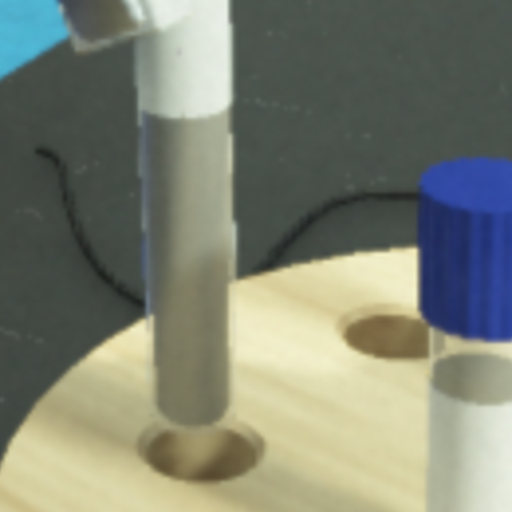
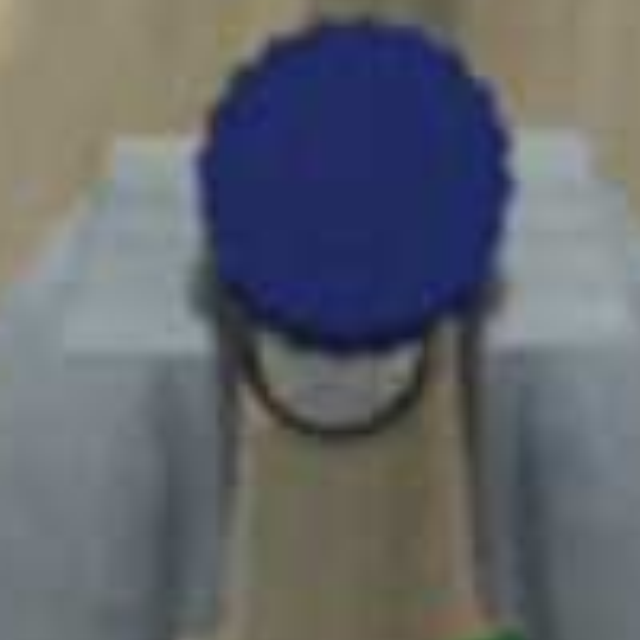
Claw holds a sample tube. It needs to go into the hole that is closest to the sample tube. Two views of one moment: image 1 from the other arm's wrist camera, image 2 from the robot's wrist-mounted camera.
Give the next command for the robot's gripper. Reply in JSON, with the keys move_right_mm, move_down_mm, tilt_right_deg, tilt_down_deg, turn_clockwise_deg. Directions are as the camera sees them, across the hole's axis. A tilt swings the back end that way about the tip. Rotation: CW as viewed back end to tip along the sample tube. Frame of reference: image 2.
{"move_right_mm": -0.1, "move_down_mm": -0.9, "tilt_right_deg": -1, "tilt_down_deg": 0, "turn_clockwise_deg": 0}
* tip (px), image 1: (193, 414)
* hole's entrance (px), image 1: (200, 446)
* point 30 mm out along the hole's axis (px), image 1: (195, 202)
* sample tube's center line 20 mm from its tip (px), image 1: (188, 253)
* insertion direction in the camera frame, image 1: [0.06, 0.95, 0.30]
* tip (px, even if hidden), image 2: (336, 348)
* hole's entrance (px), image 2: (335, 339)
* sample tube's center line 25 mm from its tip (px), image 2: (341, 308)
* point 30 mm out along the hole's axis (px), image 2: (334, 289)
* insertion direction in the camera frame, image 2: [0.01, 0.08, 1.00]
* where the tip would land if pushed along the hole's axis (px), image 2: (336, 353)
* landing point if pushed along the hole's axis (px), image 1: (194, 444)
